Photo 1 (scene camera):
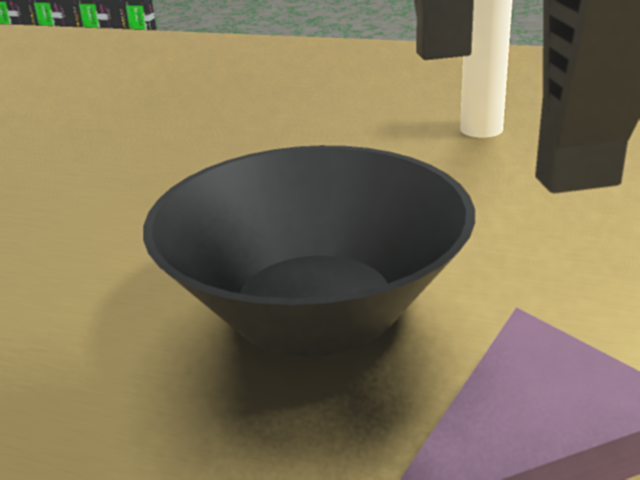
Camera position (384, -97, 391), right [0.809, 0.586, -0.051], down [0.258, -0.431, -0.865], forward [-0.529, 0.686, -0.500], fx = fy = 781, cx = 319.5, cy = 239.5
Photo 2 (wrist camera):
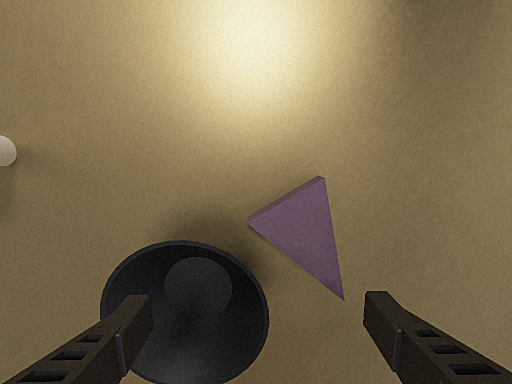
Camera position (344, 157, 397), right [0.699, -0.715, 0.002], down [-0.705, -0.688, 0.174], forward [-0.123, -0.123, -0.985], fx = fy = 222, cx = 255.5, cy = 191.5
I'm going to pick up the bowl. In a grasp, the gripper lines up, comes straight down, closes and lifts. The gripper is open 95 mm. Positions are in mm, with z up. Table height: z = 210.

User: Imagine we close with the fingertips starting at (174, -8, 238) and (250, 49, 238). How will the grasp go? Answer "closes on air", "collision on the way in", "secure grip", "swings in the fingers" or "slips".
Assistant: collision on the way in

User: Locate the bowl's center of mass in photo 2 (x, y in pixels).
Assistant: (193, 298)
